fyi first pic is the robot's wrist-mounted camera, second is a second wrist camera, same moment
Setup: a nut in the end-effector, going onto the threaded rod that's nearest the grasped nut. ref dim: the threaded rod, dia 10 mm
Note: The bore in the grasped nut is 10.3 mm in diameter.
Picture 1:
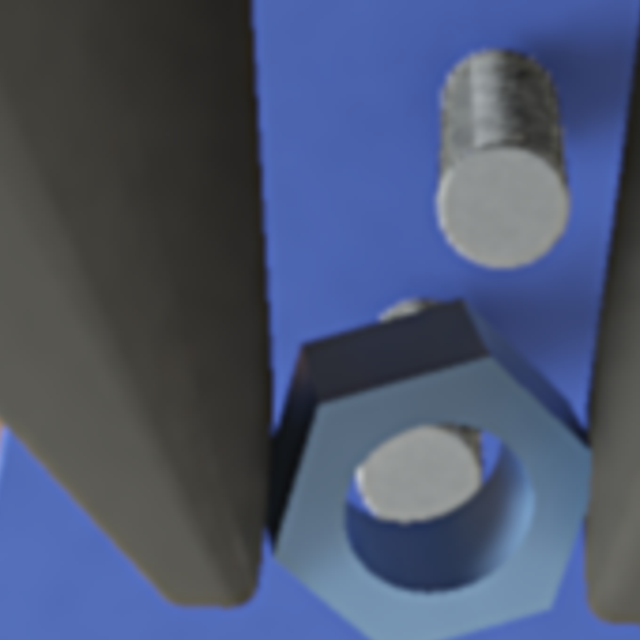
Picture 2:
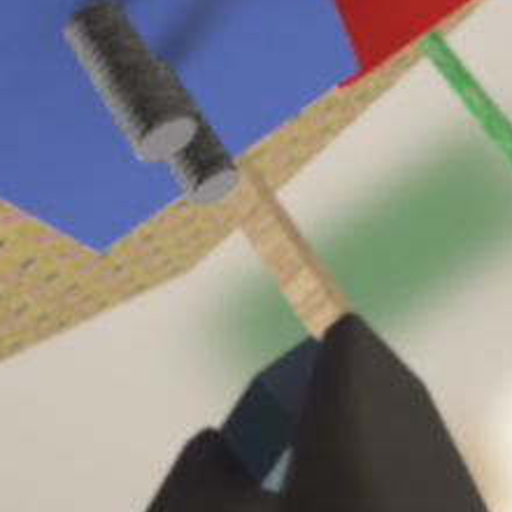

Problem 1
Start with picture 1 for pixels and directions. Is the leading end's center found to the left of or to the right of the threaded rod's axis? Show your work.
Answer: Leading end at (412, 441), threaded rod at (504, 207)
Gap along the axis ≈ 36.2 mm
Pushed straight on, it lands at (425, 220)
Its miss has a component of 78.5 px to the left
Scale that way ≈ 13.75 px/mm
Offset = 78.5 / 13.75 = 5.7 mm
Answer: left
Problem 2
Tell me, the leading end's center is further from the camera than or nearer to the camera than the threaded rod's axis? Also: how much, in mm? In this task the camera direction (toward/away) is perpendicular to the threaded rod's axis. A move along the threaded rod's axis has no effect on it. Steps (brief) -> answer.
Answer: Picture 1: leading end at (412, 441), threaded rod at (504, 207)
Picture 2: leading end at (274, 386), threaded rod at (167, 140)
Let g be the gap along the axis, d the offset away from picture 1's camera, and s the offset to the right in picture 1
s ≈ -5.7 mm
In picture 1 it looks 13.1 mm out along the axis: 0.34 g + 0.94 d + 0.05 s = 13.1
In picture 2 it looks 33.2 mm out along the axis: 0.88 g + 0.45 d - 0.18 s = 33.2
Solving: g = 35.9 mm, d = 1.2 mm
Answer: 1.2 mm further
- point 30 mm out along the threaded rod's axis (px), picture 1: (511, 380)
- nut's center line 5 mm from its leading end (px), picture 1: (427, 481)
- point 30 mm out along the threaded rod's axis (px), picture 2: (277, 317)
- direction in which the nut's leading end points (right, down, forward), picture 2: [-0.65, -0.57, 0.51]
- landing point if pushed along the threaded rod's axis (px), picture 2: (143, 167)
